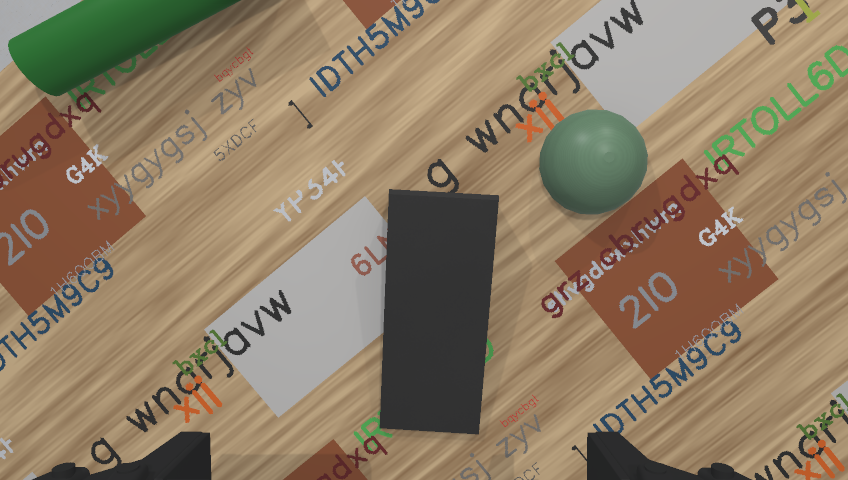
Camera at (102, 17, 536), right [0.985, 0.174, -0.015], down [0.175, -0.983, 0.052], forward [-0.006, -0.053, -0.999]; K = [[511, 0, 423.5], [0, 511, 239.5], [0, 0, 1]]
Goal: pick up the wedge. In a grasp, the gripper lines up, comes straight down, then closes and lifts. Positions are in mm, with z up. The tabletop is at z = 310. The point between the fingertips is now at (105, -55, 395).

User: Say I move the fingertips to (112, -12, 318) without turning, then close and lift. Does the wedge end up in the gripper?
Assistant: Yes
